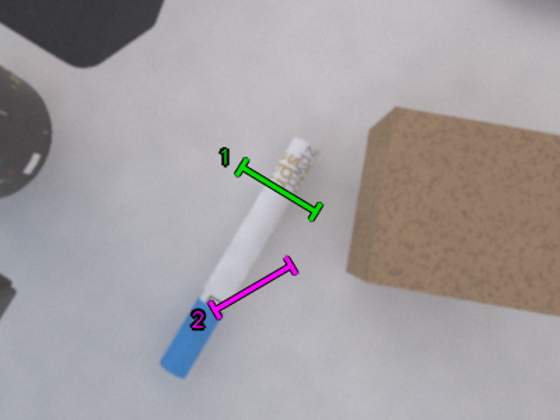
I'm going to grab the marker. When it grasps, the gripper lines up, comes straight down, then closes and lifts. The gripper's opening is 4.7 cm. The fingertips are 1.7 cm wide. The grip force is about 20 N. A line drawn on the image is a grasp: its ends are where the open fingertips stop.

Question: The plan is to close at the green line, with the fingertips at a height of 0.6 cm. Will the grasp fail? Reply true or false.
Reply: false
